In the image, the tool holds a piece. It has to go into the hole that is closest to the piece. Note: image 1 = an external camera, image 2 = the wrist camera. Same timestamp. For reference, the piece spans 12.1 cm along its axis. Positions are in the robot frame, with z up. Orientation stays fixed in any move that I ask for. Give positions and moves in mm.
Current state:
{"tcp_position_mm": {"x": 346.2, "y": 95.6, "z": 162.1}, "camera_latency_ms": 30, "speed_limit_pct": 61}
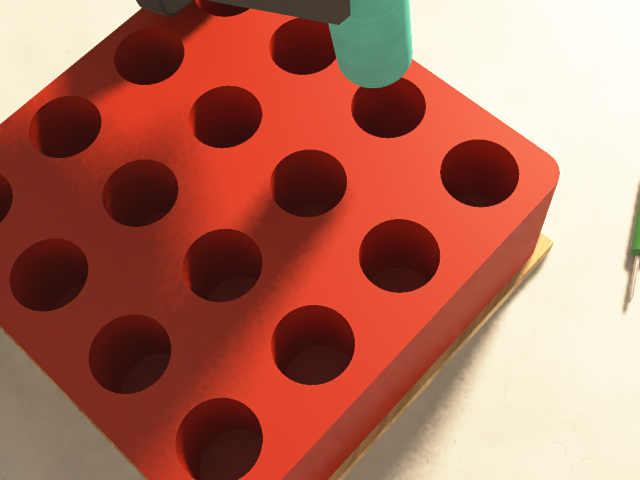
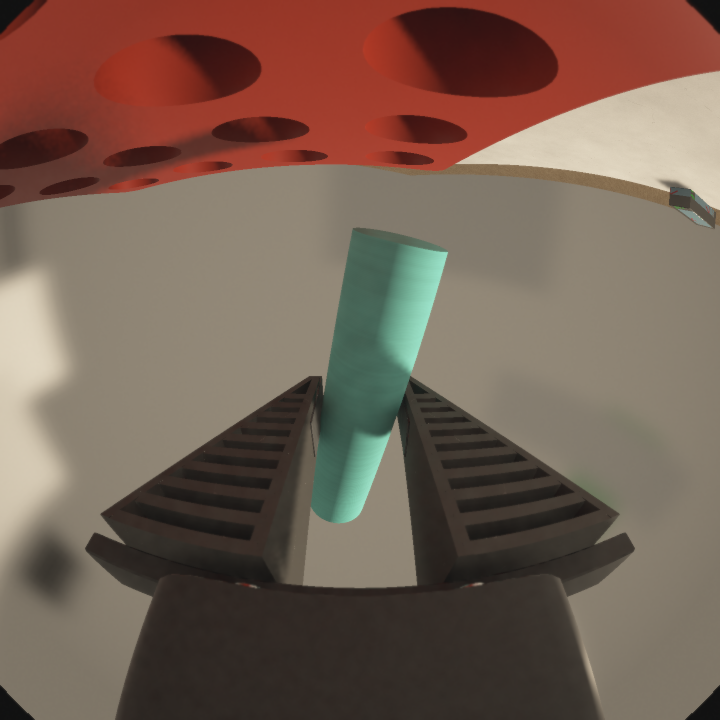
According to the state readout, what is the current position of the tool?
{"x": 346.2, "y": 95.6, "z": 162.1}
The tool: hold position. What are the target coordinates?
{"x": 346.2, "y": 95.6, "z": 162.1}
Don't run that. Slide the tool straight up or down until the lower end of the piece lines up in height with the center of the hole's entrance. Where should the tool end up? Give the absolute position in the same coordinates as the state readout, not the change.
{"x": 346.2, "y": 95.6, "z": 129.6}
